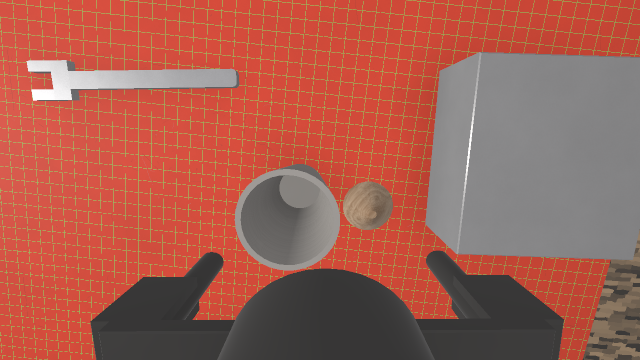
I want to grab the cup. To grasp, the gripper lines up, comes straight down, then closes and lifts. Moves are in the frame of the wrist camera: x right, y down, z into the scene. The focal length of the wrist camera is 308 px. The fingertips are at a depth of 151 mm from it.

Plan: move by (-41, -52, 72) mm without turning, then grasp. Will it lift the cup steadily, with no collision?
No
